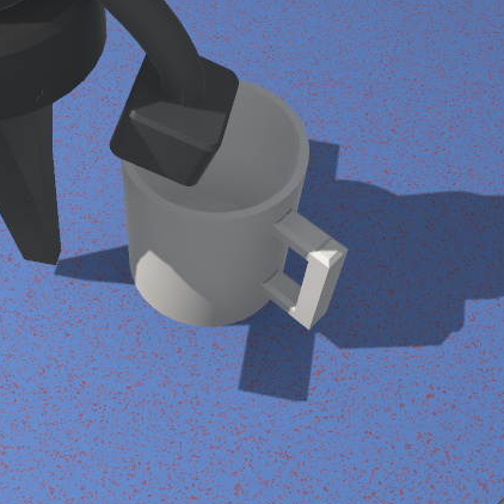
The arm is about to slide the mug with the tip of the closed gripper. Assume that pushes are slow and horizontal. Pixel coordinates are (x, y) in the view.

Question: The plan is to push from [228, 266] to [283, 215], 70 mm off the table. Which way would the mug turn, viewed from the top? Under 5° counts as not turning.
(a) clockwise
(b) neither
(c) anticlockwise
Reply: c
